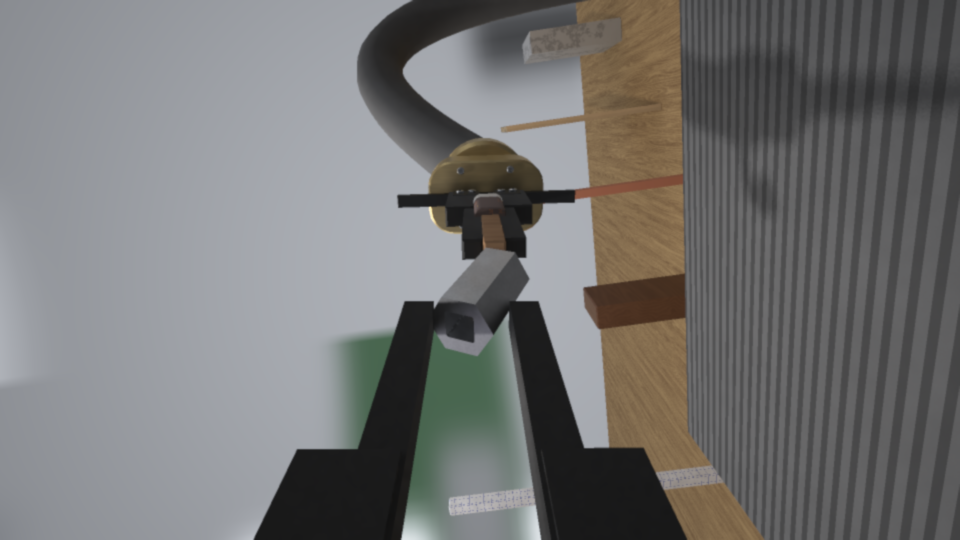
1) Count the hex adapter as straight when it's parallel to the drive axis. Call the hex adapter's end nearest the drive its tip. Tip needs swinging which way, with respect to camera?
Away from the camera.

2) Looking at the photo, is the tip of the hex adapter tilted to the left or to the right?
To the right.

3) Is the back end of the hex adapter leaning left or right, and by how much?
Left, 25°

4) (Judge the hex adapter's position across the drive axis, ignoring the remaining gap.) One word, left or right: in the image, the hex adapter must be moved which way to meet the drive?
left

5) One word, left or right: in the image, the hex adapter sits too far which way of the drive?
right

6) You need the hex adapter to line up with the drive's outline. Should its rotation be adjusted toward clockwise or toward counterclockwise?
It should be adjusted toward counterclockwise.
